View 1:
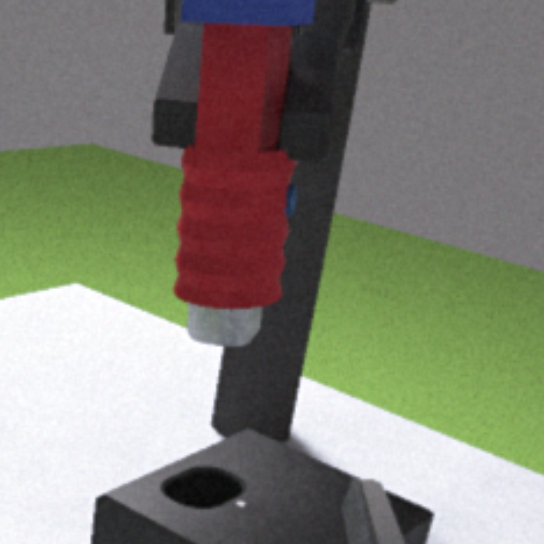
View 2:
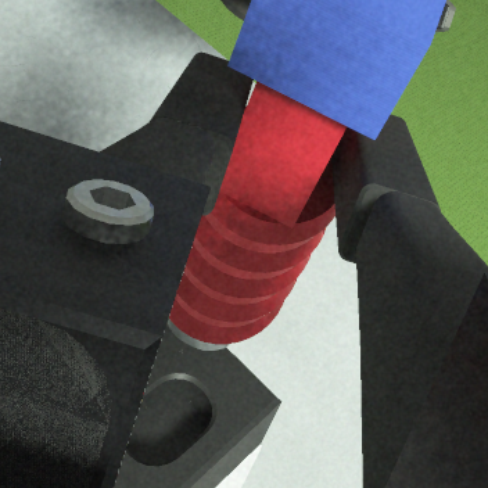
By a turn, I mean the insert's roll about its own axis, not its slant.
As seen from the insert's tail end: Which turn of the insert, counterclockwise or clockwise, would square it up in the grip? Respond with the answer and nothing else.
counterclockwise

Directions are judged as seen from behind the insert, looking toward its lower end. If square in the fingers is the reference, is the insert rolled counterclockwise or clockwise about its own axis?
clockwise

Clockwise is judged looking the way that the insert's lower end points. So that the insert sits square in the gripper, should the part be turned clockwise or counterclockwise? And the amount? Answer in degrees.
counterclockwise, 10°

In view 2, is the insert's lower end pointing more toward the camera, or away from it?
away
